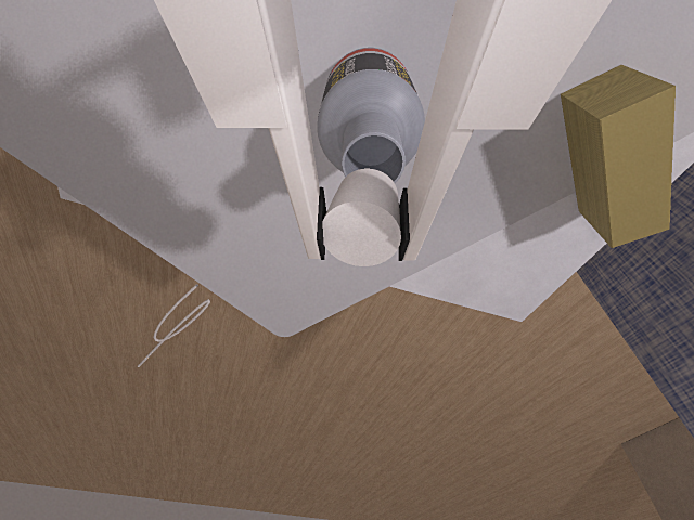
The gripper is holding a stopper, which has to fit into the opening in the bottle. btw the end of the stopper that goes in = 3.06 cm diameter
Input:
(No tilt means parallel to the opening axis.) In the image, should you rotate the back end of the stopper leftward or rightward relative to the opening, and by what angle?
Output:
Rightward, 7°
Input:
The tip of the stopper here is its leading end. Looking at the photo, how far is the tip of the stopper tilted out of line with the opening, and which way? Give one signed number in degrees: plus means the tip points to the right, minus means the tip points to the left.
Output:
7°
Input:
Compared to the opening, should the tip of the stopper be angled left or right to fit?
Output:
Left.
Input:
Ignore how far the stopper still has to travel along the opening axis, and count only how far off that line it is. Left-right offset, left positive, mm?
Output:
4 mm
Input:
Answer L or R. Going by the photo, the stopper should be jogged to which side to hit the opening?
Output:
R
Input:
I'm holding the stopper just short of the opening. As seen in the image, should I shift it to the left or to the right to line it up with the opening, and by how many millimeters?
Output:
To the right, 4 mm
